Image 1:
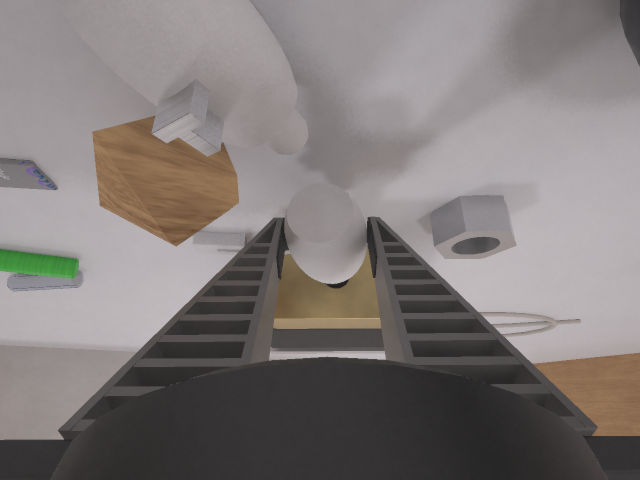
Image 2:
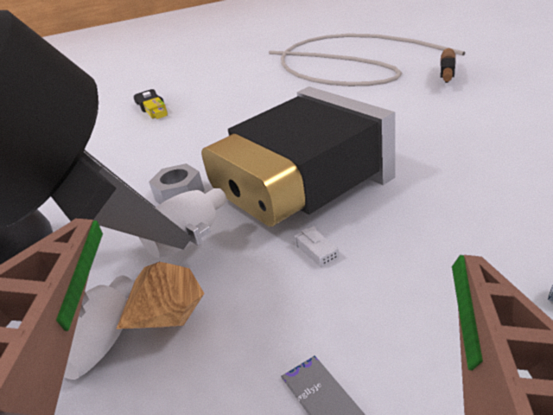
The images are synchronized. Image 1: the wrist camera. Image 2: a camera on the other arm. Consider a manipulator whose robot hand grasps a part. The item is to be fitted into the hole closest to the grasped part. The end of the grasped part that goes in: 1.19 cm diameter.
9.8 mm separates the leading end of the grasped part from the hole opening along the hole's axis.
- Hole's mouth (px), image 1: (336, 275)
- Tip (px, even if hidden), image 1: (336, 268)
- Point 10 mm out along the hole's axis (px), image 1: (336, 268)
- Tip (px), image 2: (221, 195)
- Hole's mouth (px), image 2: (234, 188)
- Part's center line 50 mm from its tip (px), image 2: (154, 237)
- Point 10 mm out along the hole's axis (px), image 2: (221, 195)
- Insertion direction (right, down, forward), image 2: [0.78, -0.45, 0.44]
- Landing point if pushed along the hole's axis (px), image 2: (234, 188)
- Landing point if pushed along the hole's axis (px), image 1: (336, 275)
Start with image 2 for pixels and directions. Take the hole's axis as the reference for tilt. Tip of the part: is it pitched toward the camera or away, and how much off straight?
Away, 5.8°
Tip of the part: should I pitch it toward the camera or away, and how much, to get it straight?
Toward, 5.8°
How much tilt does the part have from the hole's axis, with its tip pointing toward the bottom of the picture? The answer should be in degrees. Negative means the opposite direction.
-3.8
